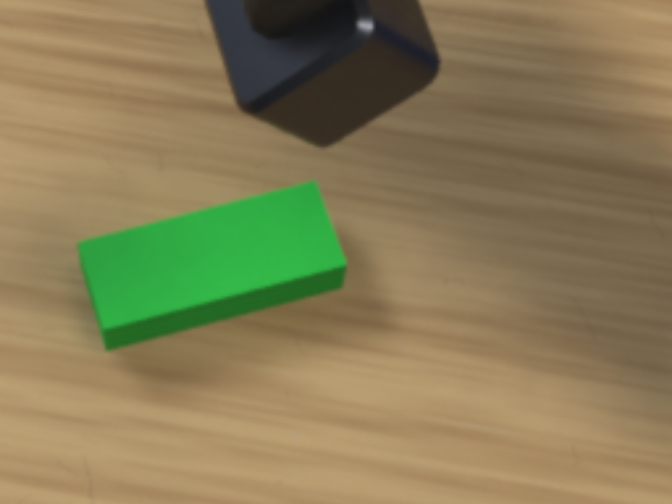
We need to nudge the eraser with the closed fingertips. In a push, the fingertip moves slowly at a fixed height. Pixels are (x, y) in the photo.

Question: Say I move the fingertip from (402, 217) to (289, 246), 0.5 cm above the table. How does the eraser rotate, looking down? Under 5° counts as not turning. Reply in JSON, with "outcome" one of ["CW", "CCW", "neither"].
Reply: {"outcome": "neither"}
